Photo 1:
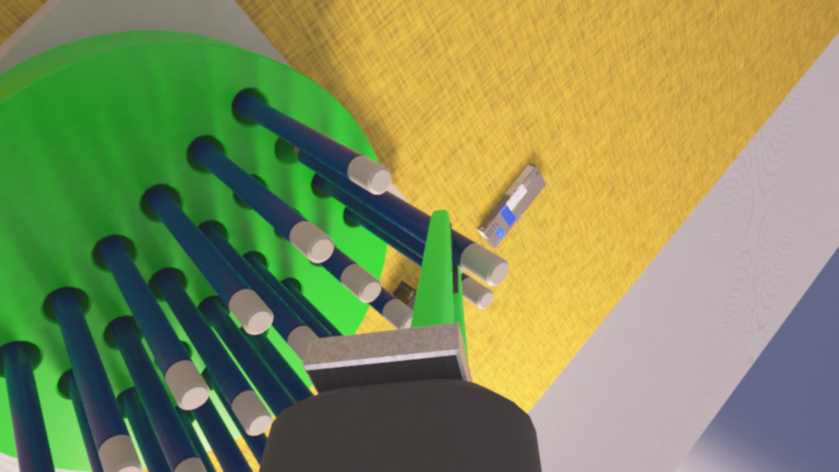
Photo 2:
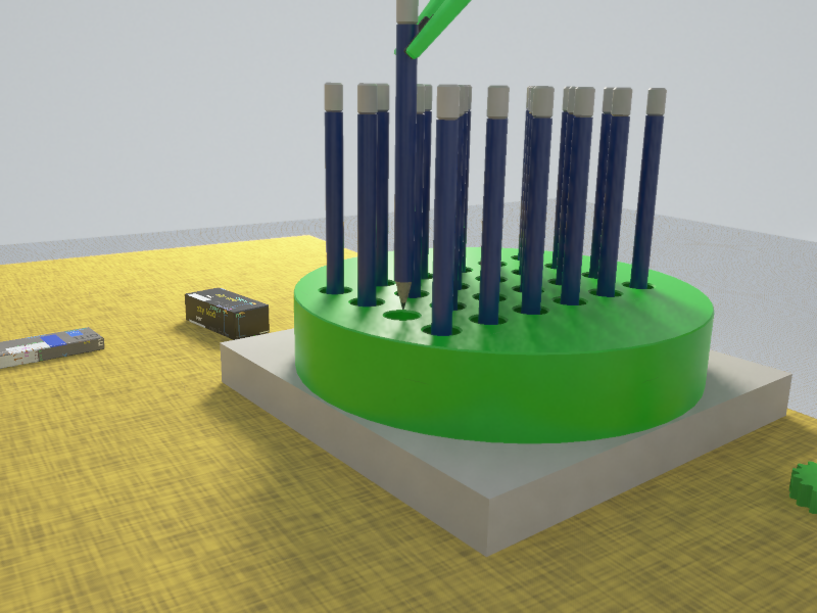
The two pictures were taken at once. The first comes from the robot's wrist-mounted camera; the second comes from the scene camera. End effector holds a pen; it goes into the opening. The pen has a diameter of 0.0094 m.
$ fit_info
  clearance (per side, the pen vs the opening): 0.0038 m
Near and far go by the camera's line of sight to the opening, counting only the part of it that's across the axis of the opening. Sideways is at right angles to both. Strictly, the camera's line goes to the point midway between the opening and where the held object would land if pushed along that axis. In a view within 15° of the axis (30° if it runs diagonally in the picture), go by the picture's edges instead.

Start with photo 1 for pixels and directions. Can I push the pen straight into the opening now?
Yes. It's lined up and straight, so slide it straight in.
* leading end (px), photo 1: (293, 146)
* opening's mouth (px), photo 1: (291, 147)
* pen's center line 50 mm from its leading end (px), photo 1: (346, 179)
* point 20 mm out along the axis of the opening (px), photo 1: (310, 159)
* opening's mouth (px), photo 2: (402, 315)
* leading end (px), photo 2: (403, 309)
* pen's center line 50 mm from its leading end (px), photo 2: (404, 202)
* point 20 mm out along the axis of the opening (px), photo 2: (402, 273)
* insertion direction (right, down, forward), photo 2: [-0.02, 0.96, 0.27]
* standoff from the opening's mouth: 3.4 mm
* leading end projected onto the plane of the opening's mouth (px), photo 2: (403, 316)
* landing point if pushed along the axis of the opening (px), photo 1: (290, 144)
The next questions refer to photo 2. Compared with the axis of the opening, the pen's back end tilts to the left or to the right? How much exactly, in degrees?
0 deg
